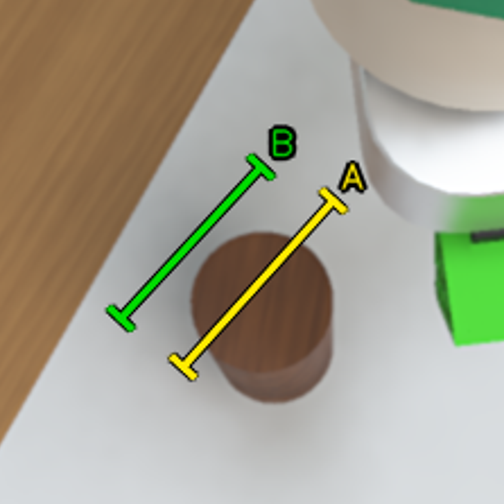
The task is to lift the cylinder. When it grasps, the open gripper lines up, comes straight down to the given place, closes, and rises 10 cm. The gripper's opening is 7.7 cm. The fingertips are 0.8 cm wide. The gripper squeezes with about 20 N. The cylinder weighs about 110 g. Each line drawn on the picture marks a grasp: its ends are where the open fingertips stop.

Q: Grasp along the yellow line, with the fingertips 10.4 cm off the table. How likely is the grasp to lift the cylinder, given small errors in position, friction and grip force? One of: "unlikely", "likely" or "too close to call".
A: unlikely
